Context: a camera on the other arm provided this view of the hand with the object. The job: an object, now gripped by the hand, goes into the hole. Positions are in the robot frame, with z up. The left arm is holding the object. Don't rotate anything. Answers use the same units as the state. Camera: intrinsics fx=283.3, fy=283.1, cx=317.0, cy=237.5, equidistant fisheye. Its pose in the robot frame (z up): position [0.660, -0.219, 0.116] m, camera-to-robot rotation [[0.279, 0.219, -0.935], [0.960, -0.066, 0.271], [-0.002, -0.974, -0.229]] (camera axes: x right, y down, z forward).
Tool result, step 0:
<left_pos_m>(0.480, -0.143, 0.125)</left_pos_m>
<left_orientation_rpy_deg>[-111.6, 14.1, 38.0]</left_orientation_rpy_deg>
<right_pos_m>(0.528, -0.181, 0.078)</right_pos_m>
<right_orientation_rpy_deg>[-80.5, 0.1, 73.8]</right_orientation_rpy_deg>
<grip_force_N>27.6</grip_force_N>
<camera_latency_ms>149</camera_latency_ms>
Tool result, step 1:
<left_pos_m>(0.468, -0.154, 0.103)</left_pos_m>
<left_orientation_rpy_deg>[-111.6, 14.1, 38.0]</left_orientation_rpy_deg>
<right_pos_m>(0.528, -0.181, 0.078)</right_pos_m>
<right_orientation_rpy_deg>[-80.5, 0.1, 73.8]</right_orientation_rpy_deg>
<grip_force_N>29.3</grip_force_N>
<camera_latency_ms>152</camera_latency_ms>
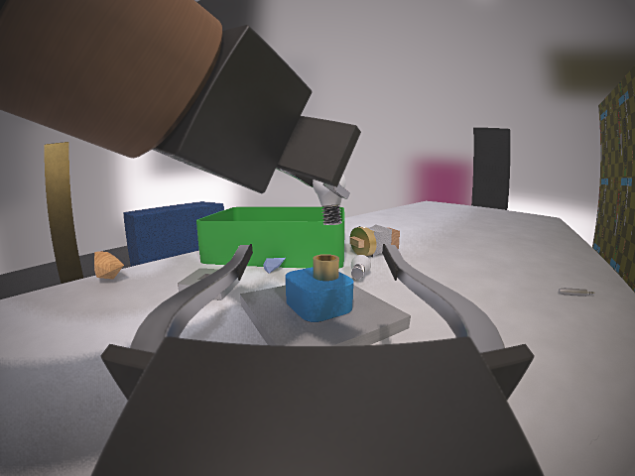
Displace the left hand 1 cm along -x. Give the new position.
(0.458, -0.154, 0.103)

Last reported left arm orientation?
[-111.6, 14.1, 38.0]
